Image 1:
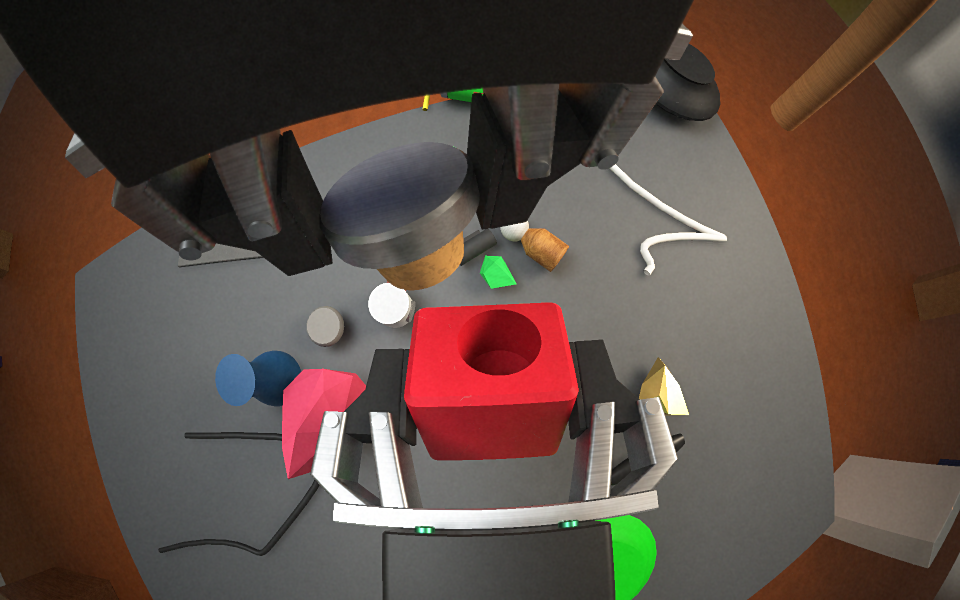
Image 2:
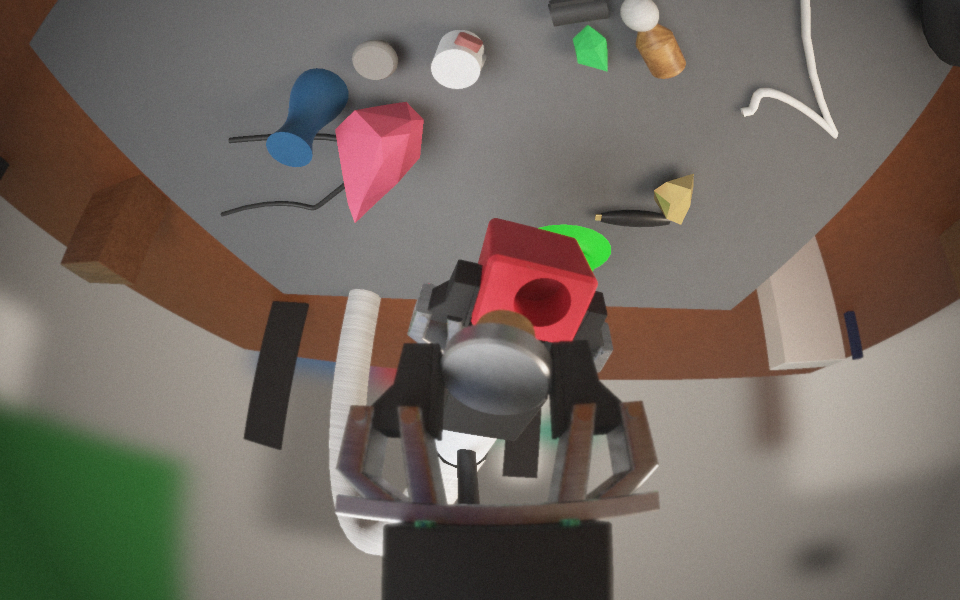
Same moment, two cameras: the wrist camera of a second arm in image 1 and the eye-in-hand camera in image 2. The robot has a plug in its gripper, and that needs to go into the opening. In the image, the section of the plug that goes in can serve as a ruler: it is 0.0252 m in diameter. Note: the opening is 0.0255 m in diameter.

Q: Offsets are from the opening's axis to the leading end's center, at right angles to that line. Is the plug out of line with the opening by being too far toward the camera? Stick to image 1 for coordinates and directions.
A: No
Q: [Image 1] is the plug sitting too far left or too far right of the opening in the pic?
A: too far left
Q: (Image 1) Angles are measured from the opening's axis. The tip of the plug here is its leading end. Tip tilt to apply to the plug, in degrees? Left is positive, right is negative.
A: +9°
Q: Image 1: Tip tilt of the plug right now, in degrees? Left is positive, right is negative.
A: -9°
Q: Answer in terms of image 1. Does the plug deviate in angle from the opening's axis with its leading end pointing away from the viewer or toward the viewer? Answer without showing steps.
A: away
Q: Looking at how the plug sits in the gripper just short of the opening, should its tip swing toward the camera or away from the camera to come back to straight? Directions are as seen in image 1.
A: Its tip should swing 6° toward the camera.
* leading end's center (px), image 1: (422, 257)
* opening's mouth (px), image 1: (499, 340)
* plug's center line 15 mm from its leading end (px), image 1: (402, 211)
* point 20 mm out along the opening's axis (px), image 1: (498, 292)
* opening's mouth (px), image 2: (542, 303)
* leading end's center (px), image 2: (505, 333)
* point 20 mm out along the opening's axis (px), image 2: (548, 331)
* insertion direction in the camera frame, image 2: [0.02, -0.53, 0.85]
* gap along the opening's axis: 30.8 mm
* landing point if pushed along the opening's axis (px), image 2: (502, 288)
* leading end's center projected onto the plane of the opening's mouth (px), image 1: (437, 335)
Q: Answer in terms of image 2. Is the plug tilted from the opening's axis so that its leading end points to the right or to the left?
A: right
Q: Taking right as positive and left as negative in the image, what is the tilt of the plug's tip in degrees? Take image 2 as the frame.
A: 11°
